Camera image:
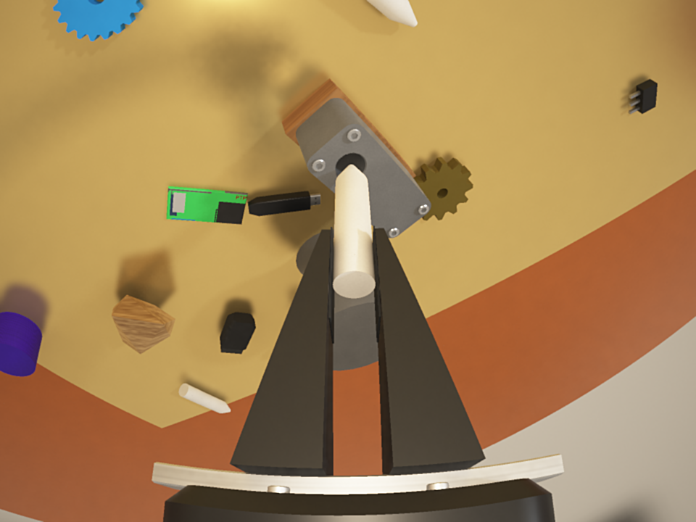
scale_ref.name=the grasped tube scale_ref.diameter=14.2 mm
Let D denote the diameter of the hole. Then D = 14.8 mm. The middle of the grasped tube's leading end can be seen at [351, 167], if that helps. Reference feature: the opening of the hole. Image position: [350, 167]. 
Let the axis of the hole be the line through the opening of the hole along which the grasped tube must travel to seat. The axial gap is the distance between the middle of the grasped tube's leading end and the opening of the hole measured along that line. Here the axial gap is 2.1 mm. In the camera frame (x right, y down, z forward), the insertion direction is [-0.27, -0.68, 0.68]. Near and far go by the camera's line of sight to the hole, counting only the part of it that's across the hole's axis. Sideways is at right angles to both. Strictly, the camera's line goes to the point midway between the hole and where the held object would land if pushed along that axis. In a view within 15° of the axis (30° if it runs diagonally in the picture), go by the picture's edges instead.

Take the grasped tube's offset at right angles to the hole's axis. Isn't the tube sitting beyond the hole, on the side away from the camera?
No

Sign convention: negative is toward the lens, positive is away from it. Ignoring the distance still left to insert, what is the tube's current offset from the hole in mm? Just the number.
-1.2

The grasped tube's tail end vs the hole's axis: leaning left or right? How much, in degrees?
14.2° left

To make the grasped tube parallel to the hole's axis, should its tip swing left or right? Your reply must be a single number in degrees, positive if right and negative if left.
-14.2

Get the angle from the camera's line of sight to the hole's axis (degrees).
35.1

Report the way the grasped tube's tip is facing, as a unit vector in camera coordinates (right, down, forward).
[-0.01, -0.72, 0.69]

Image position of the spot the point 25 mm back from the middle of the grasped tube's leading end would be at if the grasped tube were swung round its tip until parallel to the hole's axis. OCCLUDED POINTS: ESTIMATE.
[367, 198]

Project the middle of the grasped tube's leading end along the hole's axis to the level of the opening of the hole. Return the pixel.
[350, 165]
